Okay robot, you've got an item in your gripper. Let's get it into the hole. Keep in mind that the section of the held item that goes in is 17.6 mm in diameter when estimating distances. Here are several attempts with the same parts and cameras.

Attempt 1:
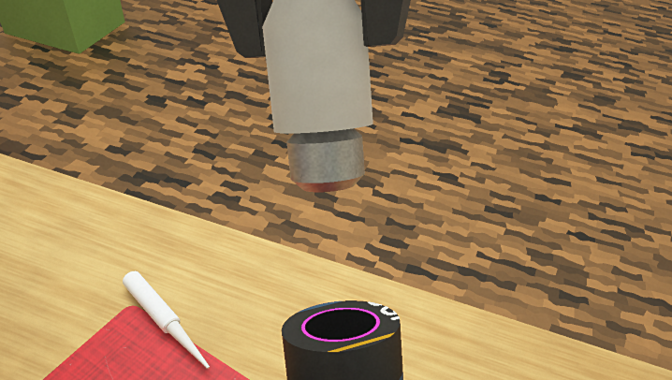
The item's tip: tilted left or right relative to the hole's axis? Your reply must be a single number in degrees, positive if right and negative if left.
0.0
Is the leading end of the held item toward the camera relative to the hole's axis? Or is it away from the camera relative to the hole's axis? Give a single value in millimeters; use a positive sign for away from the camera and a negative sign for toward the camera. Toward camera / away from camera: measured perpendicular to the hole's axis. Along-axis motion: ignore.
0
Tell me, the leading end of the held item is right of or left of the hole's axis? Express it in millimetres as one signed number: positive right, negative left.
0
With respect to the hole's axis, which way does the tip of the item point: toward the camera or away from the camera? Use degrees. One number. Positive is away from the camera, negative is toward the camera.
0.0
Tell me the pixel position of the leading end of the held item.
(328, 186)
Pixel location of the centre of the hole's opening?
(340, 323)
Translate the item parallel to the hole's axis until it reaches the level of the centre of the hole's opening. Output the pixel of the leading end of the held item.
(340, 323)

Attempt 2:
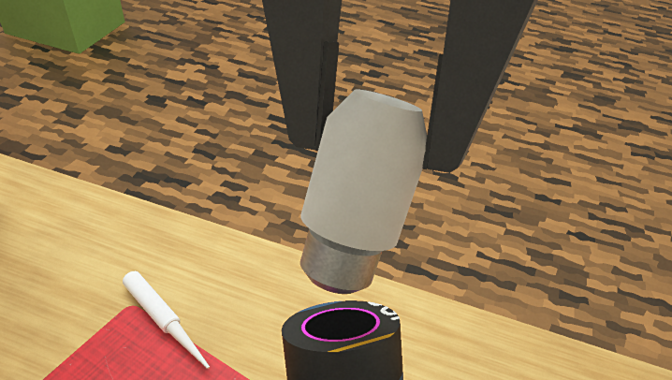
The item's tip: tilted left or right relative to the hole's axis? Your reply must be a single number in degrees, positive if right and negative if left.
-19.9
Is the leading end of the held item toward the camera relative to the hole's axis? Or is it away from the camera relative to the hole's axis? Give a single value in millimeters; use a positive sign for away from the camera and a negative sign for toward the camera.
-6
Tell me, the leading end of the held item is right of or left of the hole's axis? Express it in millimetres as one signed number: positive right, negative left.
-1
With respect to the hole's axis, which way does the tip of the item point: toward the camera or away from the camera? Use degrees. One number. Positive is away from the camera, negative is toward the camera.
7.3
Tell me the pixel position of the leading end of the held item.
(333, 280)
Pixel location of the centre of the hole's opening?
(340, 323)
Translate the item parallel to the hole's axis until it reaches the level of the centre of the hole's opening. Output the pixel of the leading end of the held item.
(338, 334)

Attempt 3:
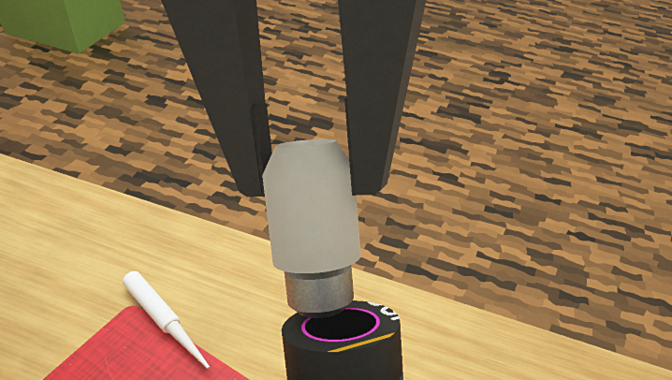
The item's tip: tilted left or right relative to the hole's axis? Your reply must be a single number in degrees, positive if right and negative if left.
0.0
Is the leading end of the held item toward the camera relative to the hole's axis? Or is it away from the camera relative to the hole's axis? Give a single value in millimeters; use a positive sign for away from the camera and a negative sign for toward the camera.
8
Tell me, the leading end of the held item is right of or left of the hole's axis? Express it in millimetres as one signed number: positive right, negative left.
-5
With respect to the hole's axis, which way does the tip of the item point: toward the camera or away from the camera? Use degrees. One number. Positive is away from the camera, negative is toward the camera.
0.0
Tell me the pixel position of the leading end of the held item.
(321, 308)
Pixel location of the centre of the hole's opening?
(340, 323)
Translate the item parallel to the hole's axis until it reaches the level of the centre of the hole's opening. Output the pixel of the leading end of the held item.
(322, 313)

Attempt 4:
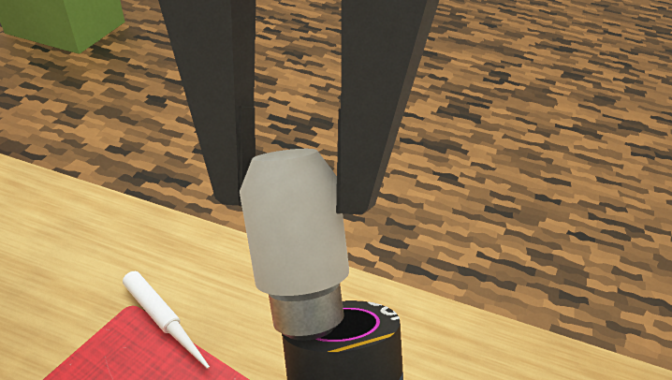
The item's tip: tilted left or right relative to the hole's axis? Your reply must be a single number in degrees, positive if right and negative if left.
2.1
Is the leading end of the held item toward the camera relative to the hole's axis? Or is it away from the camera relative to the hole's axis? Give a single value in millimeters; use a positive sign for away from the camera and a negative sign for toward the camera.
-2
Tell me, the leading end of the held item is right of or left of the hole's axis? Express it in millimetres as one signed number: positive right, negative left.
-8
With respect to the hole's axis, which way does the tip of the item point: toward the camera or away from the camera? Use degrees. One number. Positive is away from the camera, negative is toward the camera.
1.3
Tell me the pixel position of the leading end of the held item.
(310, 328)
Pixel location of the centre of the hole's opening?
(340, 323)
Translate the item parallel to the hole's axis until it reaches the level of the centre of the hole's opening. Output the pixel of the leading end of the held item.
(310, 330)

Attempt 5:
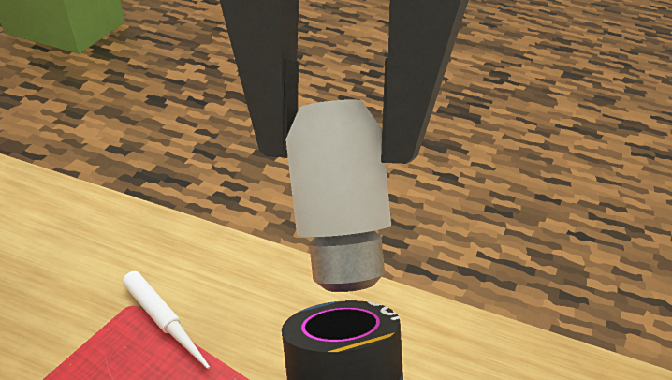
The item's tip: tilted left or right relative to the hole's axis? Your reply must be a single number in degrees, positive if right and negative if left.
1.3
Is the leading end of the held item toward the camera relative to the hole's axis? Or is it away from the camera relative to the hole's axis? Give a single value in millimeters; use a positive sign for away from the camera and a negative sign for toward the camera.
-2
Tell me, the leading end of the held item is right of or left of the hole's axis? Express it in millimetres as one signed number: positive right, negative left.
3
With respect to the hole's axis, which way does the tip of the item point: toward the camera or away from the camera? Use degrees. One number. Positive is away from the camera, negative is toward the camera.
-8.8
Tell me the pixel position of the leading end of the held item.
(349, 286)
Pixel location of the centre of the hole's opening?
(340, 323)
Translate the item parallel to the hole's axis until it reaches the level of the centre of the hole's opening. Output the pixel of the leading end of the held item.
(353, 326)

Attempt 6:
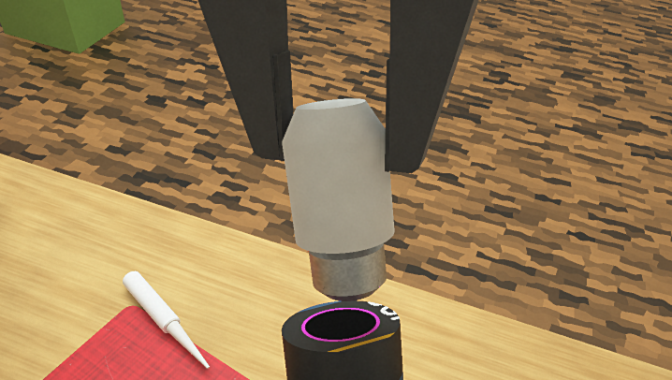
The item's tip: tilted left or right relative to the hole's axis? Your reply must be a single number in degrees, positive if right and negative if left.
1.4
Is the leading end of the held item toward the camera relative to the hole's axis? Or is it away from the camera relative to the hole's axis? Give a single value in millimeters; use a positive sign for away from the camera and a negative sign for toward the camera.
-6
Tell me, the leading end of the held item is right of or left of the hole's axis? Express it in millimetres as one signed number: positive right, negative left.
3
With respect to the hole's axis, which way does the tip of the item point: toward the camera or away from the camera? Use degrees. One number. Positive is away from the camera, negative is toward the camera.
4.2
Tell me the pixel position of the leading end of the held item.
(350, 289)
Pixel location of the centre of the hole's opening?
(340, 323)
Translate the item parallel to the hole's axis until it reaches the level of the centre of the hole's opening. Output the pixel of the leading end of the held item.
(354, 332)

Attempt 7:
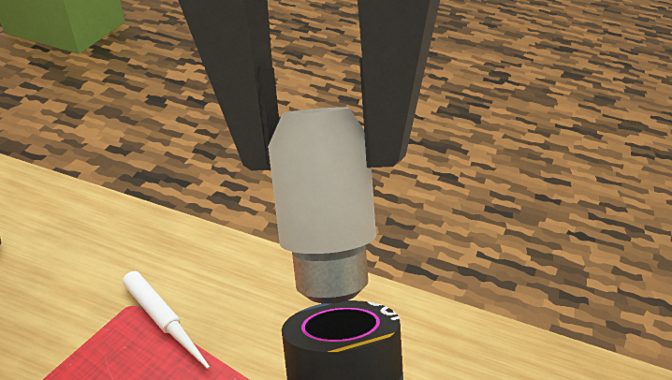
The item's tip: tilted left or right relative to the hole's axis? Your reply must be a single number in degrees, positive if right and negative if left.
0.2
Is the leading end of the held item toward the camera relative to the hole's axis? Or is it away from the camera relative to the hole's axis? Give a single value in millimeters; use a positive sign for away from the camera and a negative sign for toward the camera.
-4
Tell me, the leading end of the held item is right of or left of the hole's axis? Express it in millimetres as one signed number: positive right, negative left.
-1
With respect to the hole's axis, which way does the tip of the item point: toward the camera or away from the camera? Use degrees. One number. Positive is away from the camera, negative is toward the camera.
0.2
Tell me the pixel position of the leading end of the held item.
(333, 293)
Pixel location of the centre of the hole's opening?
(340, 323)
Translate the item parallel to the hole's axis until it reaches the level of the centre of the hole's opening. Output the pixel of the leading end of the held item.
(336, 330)

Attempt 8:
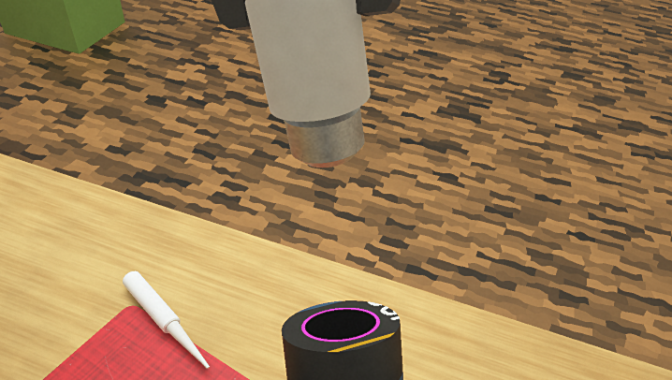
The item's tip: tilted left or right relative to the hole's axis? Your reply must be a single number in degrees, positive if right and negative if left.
4.6
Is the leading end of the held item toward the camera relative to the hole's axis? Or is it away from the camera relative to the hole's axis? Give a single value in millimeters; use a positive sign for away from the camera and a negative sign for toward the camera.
2
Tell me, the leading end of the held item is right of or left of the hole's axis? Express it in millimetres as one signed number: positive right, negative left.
1
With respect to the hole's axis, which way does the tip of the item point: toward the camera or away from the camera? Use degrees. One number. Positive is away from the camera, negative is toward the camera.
19.5
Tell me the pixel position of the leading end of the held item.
(329, 154)
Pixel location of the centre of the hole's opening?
(340, 323)
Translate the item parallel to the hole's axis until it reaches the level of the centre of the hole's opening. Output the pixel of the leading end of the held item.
(343, 319)
